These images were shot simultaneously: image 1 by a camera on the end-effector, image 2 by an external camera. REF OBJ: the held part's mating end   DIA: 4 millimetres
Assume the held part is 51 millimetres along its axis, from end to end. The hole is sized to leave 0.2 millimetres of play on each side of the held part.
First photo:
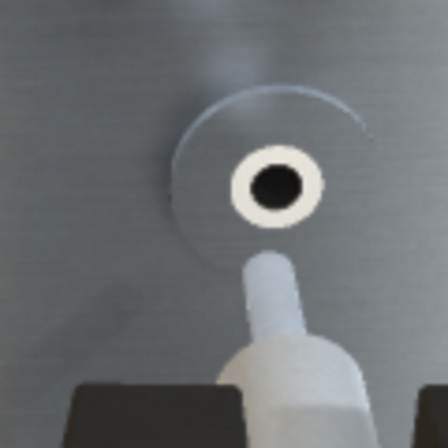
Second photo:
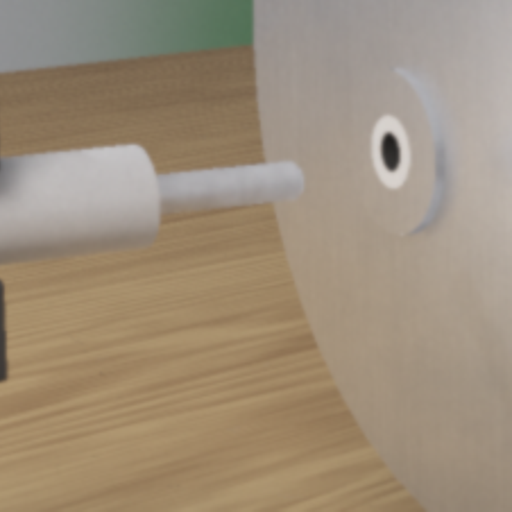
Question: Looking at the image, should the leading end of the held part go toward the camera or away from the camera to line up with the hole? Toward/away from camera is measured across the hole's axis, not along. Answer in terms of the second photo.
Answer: Away
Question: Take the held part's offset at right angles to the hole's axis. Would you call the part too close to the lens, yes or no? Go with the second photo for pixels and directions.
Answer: Yes
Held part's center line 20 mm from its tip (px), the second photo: (120, 198)
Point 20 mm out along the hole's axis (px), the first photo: (304, 313)
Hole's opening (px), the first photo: (276, 187)
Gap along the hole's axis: 11.8 mm
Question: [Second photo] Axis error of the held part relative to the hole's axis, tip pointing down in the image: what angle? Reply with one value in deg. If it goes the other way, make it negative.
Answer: -1
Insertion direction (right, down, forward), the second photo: [0.94, -0.05, 0.35]
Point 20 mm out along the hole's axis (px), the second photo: (221, 167)
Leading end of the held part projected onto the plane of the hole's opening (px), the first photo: (253, 199)
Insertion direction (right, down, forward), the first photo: [-0.04, -0.37, 0.93]
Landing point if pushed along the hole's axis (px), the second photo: (396, 170)
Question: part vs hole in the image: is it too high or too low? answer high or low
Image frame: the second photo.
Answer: low
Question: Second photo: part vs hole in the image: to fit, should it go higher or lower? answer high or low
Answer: high
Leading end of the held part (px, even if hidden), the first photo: (267, 270)
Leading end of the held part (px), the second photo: (297, 180)
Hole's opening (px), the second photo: (390, 151)
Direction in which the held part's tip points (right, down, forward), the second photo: [0.94, -0.06, 0.34]
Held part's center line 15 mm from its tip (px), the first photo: (285, 374)
